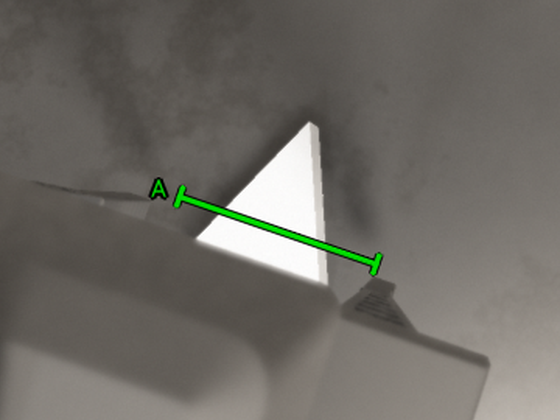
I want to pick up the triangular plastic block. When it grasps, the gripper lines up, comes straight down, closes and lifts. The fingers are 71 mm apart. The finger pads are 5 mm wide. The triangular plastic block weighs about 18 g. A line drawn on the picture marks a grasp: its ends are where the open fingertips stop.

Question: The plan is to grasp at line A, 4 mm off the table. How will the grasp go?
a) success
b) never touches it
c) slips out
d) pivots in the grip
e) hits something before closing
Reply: a
